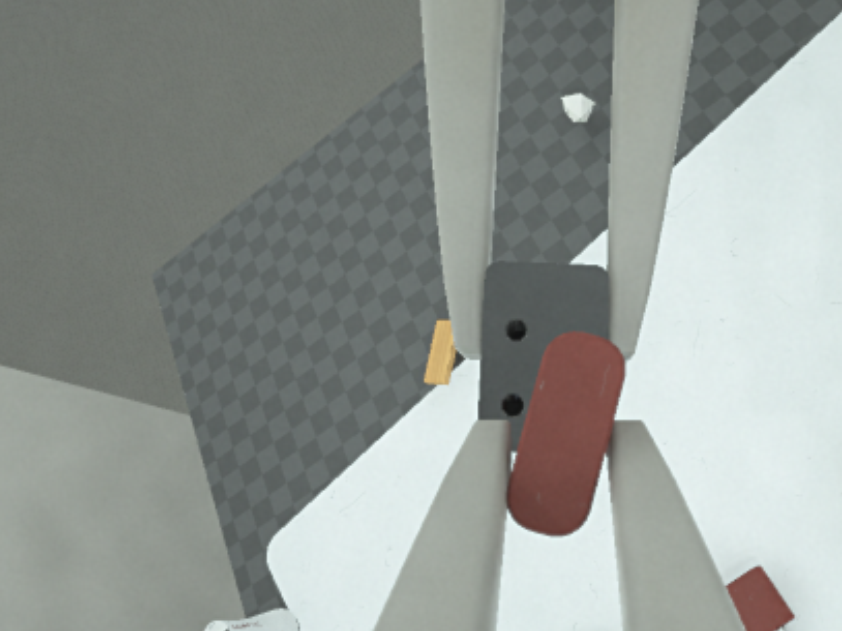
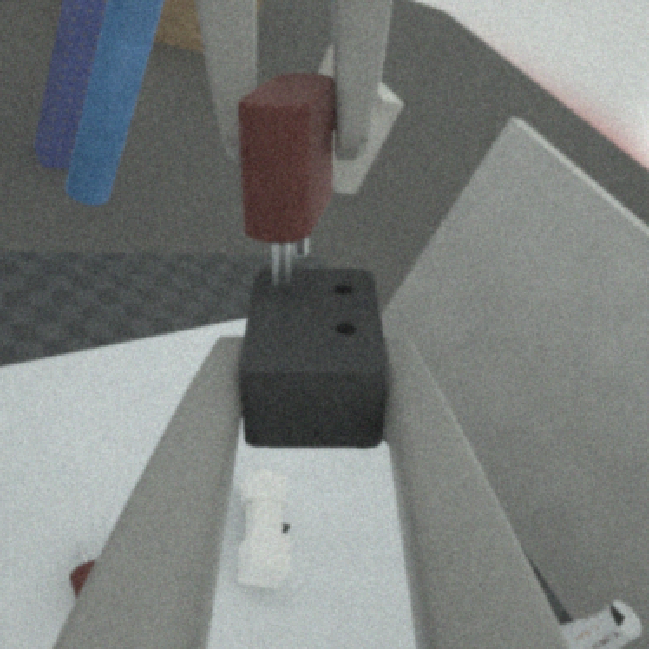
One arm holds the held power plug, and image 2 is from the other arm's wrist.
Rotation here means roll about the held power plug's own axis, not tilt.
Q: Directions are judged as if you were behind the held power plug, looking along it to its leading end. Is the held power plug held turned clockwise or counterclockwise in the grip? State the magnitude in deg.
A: clockwise, 15 deg
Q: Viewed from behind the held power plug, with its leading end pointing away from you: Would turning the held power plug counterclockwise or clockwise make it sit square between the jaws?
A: counterclockwise
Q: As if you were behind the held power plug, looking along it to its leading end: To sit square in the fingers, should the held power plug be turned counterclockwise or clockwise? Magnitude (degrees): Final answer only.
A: counterclockwise, 15 deg
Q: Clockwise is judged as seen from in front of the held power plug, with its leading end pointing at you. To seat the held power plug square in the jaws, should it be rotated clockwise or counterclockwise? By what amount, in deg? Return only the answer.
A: clockwise, 15 deg
